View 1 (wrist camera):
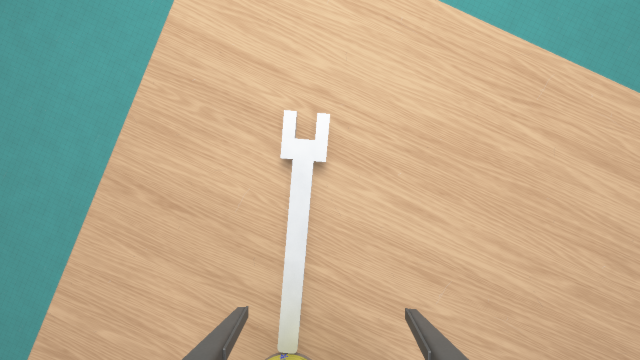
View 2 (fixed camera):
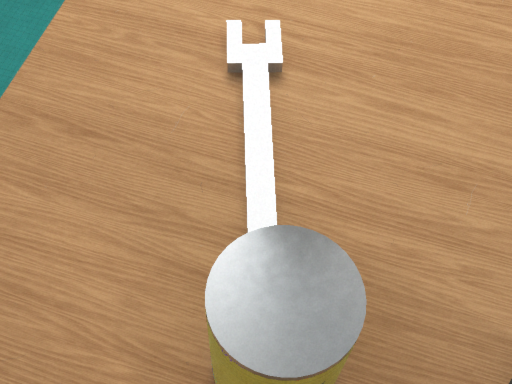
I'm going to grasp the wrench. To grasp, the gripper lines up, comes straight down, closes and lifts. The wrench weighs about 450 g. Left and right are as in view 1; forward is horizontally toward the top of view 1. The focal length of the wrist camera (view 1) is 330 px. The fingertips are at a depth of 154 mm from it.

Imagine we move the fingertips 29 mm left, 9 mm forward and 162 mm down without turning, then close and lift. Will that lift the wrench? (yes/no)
yes

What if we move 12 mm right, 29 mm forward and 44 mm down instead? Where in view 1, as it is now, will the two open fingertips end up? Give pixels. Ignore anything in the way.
(286, 231) and (409, 231)

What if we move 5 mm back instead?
(248, 321) and (404, 323)

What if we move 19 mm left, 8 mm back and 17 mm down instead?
(221, 311) and (360, 312)

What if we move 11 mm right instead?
(271, 311) and (428, 313)

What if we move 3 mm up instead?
(247, 314) and (406, 315)

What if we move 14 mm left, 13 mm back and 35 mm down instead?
(239, 305) and (366, 306)

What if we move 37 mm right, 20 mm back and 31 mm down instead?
(328, 321) and (458, 322)
